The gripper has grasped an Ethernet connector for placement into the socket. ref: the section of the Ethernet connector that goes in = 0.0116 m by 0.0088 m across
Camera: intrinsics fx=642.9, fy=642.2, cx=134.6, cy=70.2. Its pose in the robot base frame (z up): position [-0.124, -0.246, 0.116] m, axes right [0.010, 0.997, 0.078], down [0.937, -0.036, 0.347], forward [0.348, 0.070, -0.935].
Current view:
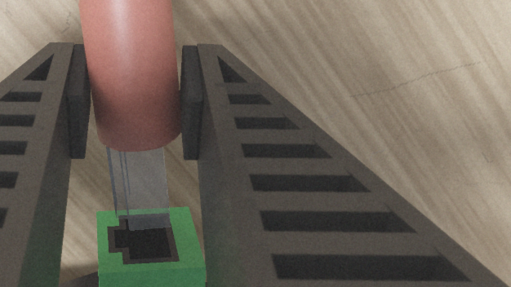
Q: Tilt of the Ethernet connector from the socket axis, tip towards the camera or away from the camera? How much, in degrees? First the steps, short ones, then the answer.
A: If it were straight, the Ethernet connector would be seen about 58° from end-on
It's seen about 55° from end-on
Its rear end leans 58 - 55 = 3° towards the camera, so its tip points away from the camera
Answer: away, 3 degrees
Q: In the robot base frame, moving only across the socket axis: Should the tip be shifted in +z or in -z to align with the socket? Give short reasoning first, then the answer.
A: Move right ≈ -0.4 mm, along [0.00, 1.00, 0.10]
Move away from the camera ≈ 1.6 mm, along [0.00, 0.10, -1.00]
z: -0.4 × 0.1 + 1.6 × -1.0 = -1.6 mm
Answer: -z
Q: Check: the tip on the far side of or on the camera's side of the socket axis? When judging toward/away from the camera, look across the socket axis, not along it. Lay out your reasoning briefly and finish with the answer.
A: Tip at [149, 208], socket at [147, 237]
Gap along the axis ≈ 6.9 mm
Pushed straight in, it lands at [149, 242]
Its miss has a component of 5.6 px towards the camera
Scale that way ≈ 3.44 px/mm
Offset = 5.6 / 3.44 = 1.6 mm
Answer: camera's side
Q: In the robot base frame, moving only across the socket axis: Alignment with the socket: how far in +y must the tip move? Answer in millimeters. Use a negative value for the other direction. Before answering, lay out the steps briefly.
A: Move right ≈ -0.4 mm, along [0.00, 1.00, 0.10]
Move away from the camera ≈ 1.6 mm, along [0.00, 0.10, -1.00]
y: -0.4 × 1.0 + 1.6 × 0.1 = -0.2 mm
Answer: -0.2
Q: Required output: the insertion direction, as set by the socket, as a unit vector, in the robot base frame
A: [1.00, 0.00, 0.00]
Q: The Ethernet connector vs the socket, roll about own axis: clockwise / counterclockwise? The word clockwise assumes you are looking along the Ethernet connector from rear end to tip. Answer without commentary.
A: clockwise
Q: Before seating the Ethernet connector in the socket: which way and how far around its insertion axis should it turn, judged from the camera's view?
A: counterclockwise 5°
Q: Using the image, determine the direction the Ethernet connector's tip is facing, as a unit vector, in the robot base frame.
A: [0.99, 0.10, -0.04]
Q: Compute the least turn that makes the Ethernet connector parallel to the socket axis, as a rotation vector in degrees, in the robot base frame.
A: [0, -2, -6]
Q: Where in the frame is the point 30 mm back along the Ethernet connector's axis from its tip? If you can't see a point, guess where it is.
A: [129, 42]
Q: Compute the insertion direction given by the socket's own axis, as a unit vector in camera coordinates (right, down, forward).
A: [0.01, 0.94, 0.35]
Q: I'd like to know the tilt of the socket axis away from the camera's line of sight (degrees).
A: 55 degrees
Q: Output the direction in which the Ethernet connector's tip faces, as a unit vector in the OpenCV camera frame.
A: [0.11, 0.91, 0.39]
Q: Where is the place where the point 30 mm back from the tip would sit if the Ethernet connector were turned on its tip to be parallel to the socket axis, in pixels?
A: [149, 38]
